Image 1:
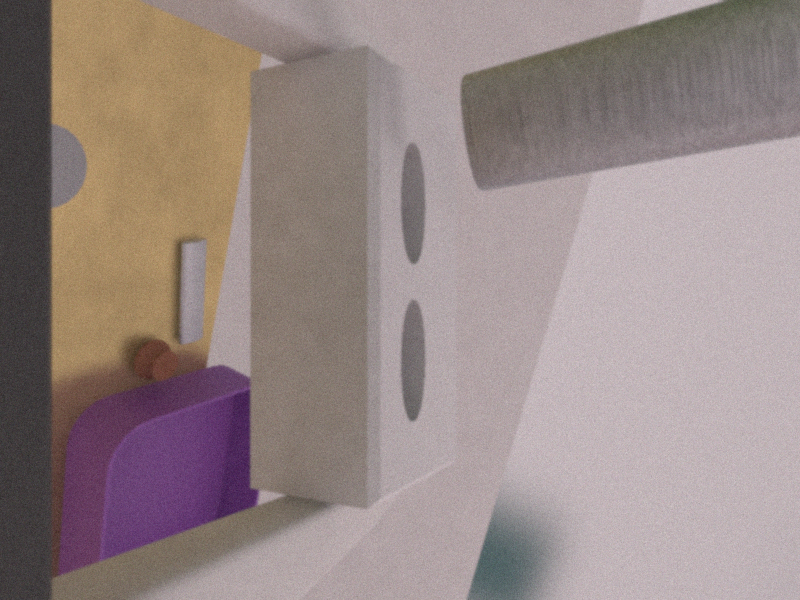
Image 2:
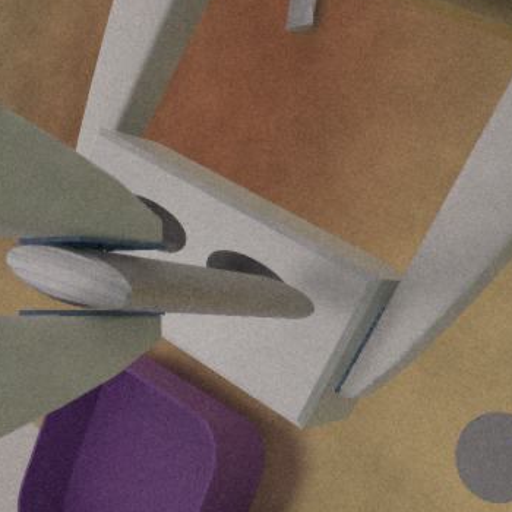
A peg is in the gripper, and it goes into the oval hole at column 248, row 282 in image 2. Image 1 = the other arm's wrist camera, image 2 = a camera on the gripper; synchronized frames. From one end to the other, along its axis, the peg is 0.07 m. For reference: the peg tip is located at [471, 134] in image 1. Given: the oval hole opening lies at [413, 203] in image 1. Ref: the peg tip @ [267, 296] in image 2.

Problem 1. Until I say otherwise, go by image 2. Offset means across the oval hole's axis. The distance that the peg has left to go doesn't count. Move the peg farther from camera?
Yes
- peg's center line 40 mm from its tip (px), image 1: [740, 72]
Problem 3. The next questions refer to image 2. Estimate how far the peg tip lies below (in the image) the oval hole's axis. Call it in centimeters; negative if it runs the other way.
0.3
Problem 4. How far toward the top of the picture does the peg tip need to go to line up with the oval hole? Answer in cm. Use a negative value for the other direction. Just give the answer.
0.3
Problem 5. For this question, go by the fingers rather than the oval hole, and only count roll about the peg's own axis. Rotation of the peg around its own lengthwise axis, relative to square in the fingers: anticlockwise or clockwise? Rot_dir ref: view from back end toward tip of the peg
clockwise
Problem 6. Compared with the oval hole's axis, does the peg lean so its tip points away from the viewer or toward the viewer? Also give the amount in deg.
away, 5°
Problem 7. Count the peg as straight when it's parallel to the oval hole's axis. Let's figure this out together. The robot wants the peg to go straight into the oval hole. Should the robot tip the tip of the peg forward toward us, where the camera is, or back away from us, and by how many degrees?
Forward toward us, 5 degrees.
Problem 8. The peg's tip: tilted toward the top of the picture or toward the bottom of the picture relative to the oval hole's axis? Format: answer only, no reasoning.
down
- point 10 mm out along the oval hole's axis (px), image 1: [465, 199]
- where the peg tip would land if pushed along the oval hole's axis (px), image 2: [294, 296]
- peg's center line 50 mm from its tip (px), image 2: [141, 282]
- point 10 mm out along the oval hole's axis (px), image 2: [225, 281]
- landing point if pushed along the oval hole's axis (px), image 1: [407, 142]
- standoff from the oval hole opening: 1.2 cm
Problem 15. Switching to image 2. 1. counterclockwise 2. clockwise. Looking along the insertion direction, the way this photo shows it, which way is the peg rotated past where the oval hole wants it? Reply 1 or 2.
1
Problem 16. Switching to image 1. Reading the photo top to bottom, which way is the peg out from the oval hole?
Toward the top
